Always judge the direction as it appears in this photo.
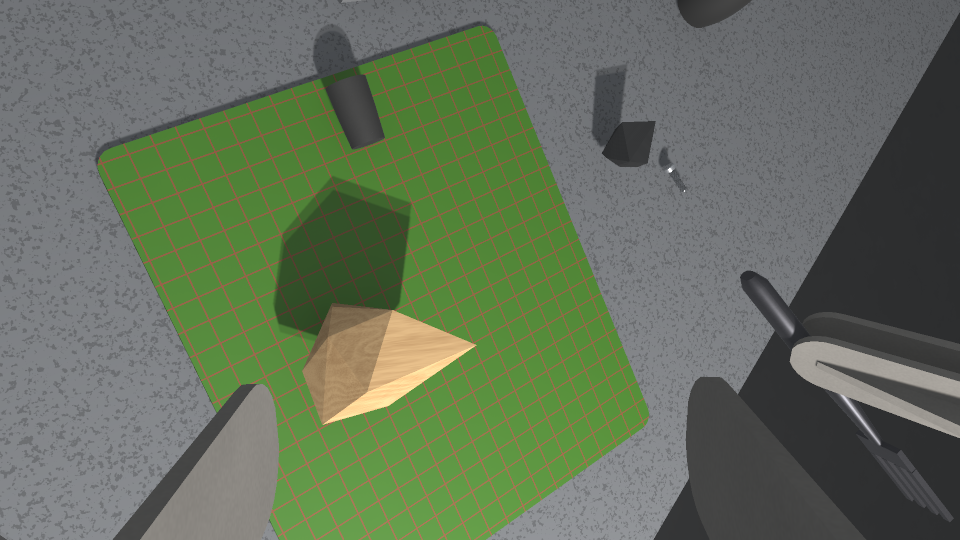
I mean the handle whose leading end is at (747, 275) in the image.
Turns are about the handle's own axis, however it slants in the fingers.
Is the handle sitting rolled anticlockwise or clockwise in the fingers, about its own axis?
Clockwise

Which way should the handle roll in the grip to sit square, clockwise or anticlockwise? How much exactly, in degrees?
27.3° anticlockwise
